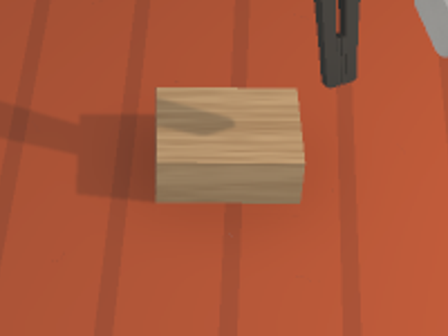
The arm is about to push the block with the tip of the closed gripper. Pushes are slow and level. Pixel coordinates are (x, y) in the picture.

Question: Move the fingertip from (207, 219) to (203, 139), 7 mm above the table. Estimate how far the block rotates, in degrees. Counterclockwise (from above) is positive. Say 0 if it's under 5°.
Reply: -36
